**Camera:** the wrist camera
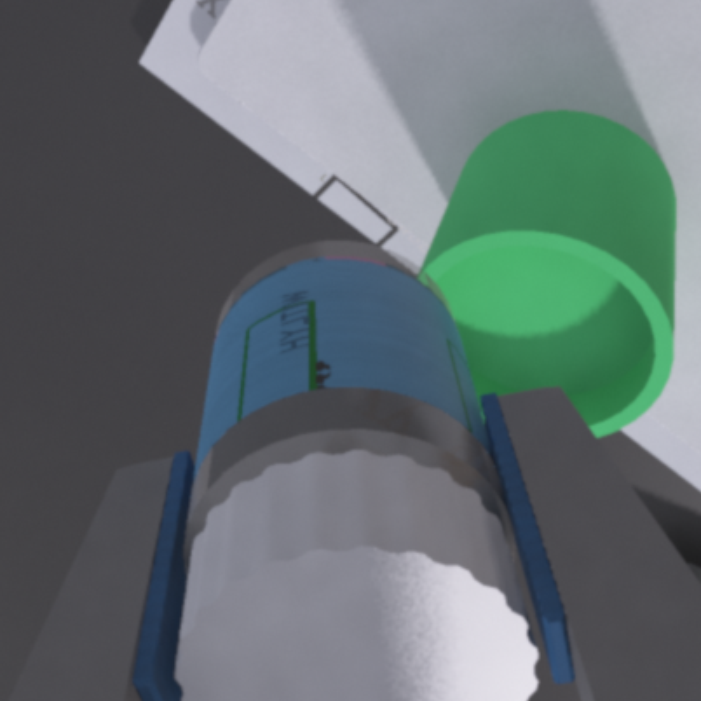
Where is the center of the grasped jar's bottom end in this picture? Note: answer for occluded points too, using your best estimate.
(335, 340)

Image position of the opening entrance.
(532, 343)

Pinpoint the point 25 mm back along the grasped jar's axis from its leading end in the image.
(342, 455)

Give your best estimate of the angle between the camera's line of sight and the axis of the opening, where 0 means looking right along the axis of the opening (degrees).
38°

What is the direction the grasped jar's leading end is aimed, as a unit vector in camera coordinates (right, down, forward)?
[0.02, -0.45, 0.89]

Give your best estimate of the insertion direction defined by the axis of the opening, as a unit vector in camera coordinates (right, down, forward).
[0.34, -0.51, 0.79]

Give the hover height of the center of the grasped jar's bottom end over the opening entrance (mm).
25.2 mm

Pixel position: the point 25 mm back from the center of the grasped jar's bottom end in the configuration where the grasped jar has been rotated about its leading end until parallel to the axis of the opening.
(274, 462)

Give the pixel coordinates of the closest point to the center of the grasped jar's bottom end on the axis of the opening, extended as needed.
(508, 449)

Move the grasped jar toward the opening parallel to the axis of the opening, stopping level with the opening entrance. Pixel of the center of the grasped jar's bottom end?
(381, 248)

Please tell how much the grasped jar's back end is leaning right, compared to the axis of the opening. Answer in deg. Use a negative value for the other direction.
+18

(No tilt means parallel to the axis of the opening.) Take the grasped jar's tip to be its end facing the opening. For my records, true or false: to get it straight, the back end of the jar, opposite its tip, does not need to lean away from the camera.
False

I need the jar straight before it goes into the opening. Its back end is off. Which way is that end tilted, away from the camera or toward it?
Toward the camera.

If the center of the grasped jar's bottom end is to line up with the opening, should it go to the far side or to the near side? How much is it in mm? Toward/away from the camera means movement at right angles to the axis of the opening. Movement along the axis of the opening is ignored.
far side, 8.1 mm

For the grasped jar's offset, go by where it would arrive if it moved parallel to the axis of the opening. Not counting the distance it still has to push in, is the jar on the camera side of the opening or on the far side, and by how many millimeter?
On the camera side, 8.1 mm.
